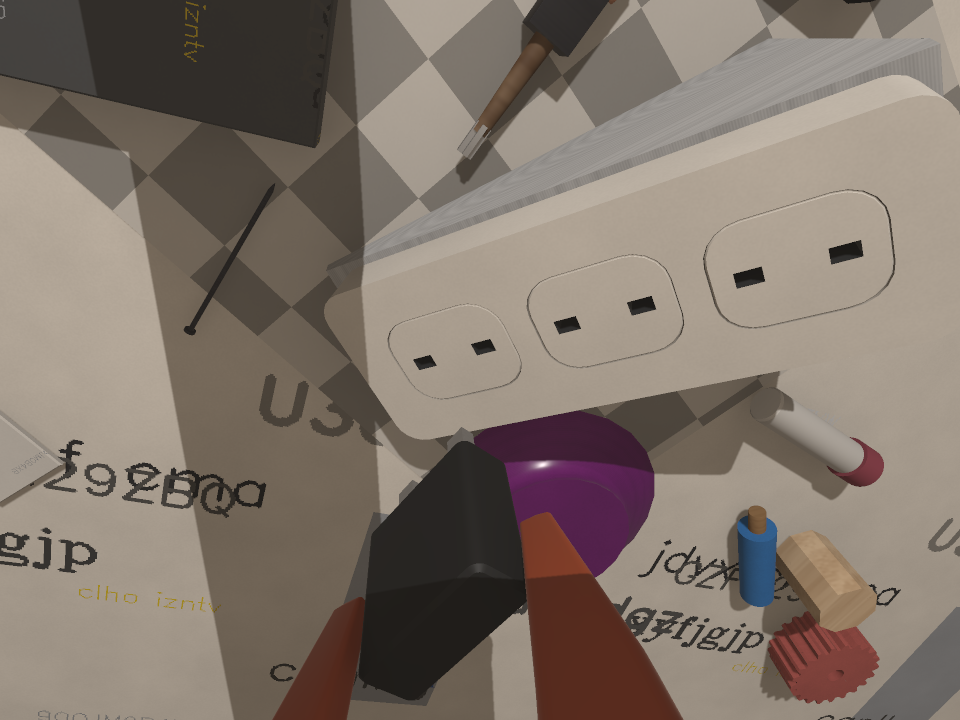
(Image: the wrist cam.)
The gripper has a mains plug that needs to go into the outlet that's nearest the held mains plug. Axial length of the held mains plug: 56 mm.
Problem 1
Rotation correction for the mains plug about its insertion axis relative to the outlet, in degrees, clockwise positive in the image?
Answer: +25
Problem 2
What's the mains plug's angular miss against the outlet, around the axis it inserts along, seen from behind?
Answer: 25 degrees counterclockwise
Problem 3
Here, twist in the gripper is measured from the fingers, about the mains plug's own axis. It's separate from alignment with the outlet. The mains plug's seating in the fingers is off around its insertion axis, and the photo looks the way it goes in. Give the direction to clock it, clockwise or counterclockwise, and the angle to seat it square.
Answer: clockwise, 22°
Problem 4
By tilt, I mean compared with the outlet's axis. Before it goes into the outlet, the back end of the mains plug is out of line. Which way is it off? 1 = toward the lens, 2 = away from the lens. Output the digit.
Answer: 1
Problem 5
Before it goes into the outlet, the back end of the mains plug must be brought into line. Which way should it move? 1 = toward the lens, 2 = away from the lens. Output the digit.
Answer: 2
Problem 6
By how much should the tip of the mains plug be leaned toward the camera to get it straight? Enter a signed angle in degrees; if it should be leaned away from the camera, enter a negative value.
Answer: 15°
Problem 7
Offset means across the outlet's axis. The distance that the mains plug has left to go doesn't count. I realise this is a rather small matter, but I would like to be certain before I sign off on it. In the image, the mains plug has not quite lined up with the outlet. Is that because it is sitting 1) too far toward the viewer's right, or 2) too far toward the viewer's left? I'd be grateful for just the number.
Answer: 1
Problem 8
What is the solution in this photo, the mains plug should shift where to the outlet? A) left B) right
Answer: A
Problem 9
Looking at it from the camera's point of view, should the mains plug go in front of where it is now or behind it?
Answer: front
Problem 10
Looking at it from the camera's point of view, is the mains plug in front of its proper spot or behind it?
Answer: behind
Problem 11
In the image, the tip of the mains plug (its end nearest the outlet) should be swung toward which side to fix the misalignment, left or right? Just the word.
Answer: right
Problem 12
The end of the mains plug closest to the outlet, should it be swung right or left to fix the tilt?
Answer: It should be swung right.
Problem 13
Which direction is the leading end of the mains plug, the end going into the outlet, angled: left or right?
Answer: left
